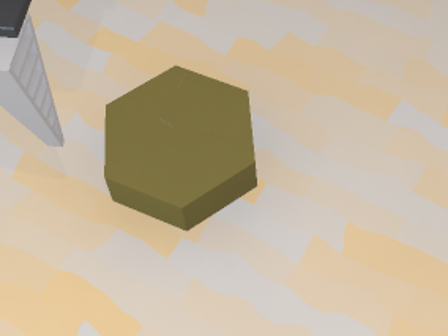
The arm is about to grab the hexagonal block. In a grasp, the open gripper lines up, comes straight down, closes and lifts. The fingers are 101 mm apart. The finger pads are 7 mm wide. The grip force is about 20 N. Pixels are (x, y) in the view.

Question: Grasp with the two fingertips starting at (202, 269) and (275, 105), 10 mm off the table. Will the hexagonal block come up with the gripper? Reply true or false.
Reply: false
